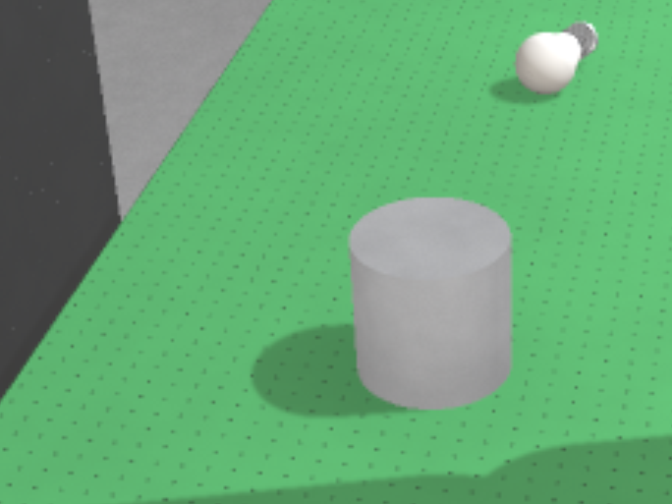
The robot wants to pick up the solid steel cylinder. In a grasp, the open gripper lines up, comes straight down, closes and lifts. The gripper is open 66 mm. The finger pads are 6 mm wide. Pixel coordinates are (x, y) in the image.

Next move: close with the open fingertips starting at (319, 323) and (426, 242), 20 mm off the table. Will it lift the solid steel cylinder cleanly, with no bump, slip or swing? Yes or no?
No
